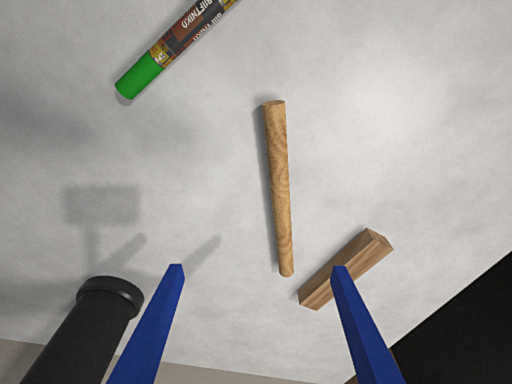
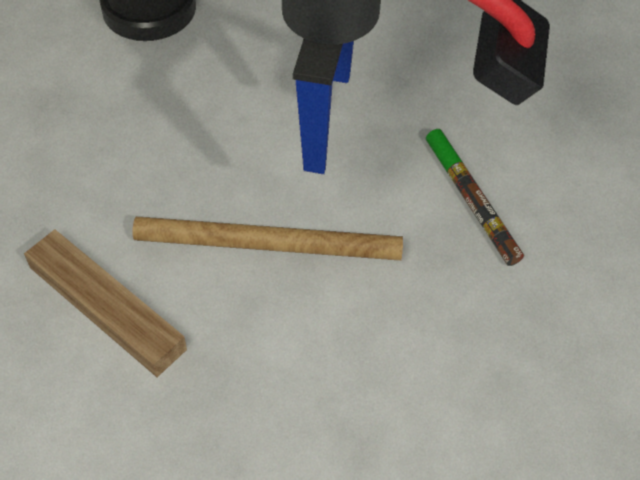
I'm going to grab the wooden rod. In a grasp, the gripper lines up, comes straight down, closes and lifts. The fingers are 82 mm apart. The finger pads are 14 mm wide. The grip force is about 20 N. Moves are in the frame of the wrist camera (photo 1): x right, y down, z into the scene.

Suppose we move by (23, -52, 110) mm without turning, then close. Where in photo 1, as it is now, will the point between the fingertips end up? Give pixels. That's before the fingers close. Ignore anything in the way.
(279, 184)

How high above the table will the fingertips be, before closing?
8 mm

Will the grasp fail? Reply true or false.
false
